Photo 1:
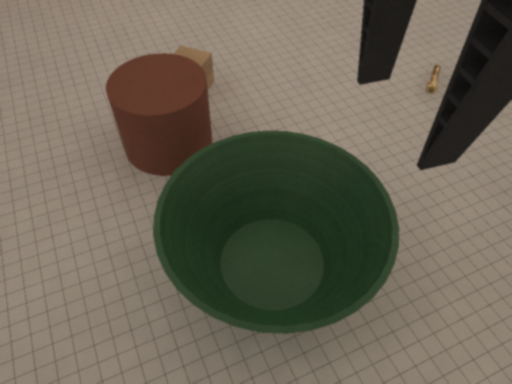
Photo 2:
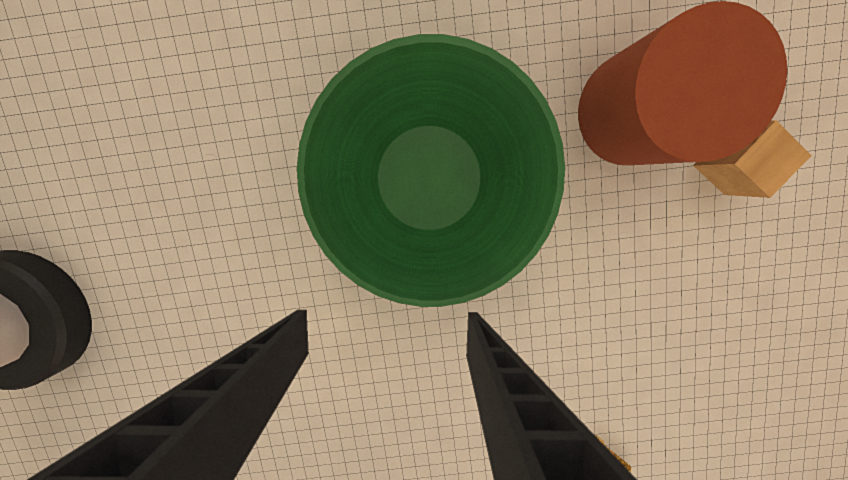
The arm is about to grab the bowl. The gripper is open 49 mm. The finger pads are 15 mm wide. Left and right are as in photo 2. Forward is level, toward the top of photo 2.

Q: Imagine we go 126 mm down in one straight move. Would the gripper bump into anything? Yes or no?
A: Yes
